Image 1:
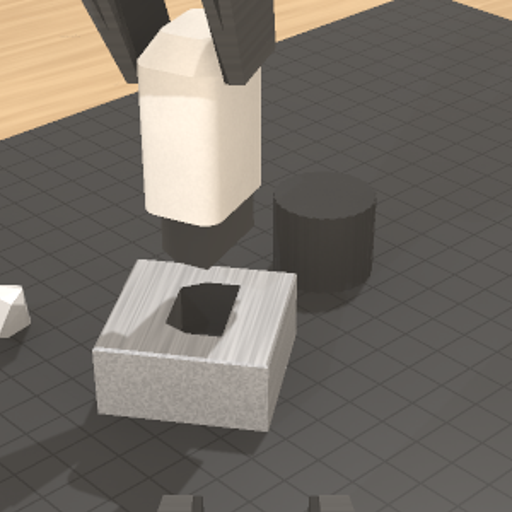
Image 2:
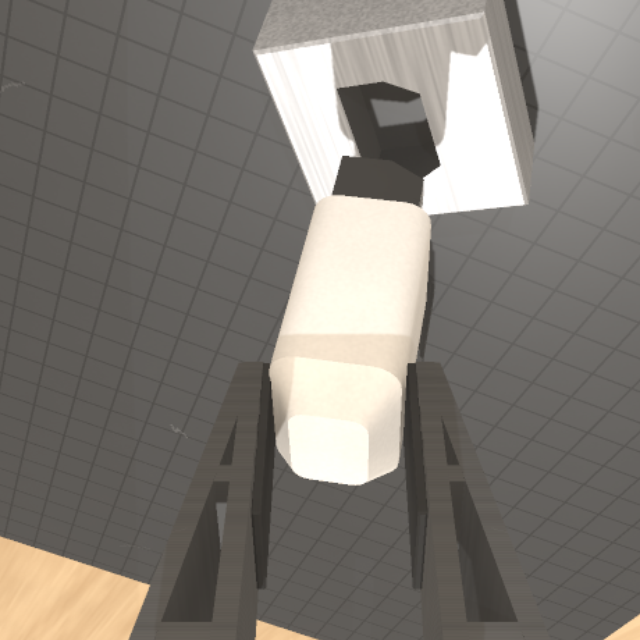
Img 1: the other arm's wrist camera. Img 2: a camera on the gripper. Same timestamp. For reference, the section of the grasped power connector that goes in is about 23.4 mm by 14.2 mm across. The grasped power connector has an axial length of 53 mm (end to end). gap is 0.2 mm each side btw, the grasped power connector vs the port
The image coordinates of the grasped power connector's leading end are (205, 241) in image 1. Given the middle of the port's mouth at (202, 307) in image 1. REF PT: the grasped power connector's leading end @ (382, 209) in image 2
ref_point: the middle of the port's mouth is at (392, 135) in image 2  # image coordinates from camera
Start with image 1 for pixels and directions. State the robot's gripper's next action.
Roll the grasped power connector 16 degrees counterclockwise, as seen from its rear end. Shift the grasped power connector 1.2 mm left and 3.6 mm toward the camera. Then guide it straight in.
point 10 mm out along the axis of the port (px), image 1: (201, 272)
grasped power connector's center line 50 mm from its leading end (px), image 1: (199, 36)
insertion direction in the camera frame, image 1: [0.00, 0.78, 0.62]
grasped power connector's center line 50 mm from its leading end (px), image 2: (332, 435)
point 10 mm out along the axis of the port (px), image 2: (384, 170)
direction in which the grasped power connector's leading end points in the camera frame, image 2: [0.18, -0.75, 0.64]
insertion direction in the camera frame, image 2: [0.18, -0.75, 0.64]
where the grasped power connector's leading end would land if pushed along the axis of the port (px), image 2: (395, 151)
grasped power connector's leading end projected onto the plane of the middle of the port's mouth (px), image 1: (207, 299)

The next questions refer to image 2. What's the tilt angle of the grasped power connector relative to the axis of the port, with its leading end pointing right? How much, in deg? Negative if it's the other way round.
0

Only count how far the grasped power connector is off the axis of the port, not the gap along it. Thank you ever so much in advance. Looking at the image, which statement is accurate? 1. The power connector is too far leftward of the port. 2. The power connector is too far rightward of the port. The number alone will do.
2
